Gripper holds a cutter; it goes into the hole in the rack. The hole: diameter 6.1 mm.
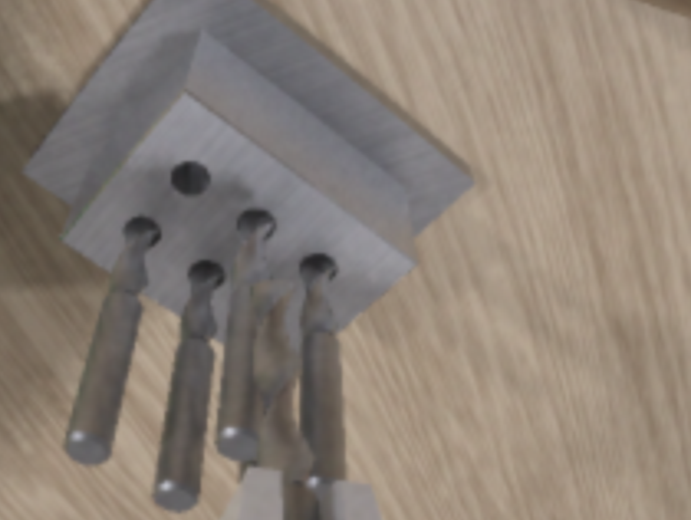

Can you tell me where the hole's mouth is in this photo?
(190, 178)

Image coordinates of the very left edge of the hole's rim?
(170, 176)

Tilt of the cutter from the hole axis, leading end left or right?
Left

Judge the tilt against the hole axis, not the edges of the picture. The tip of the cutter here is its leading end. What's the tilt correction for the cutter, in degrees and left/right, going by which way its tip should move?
4° right

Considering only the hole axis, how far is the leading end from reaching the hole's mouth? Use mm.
25 mm

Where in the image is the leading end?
(272, 287)

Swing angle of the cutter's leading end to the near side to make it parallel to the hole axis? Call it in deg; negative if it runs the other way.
0

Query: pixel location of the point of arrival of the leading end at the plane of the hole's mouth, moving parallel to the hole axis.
(277, 188)

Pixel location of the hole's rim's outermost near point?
(192, 160)

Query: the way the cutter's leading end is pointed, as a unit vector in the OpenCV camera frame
[-0.06, -0.59, 0.80]
